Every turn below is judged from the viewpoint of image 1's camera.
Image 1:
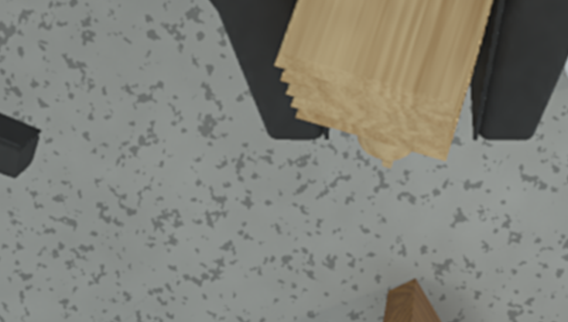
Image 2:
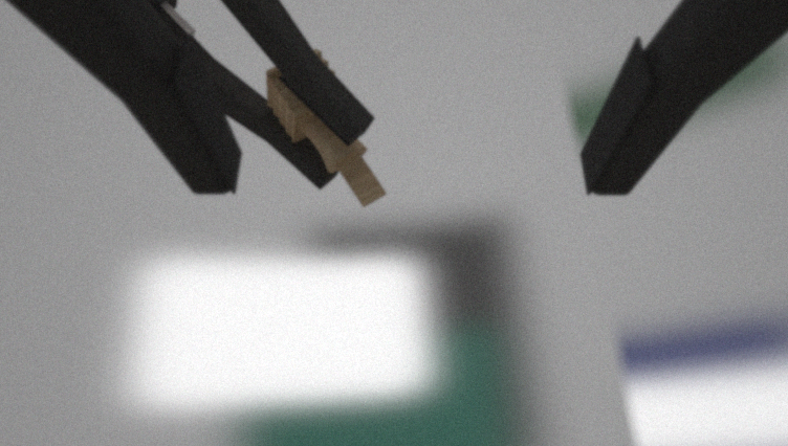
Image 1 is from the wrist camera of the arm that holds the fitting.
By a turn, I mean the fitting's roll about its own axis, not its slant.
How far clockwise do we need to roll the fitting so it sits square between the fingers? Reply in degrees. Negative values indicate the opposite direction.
-17
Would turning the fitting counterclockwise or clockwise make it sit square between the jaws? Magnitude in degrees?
17 deg counterclockwise
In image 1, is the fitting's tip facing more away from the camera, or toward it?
away
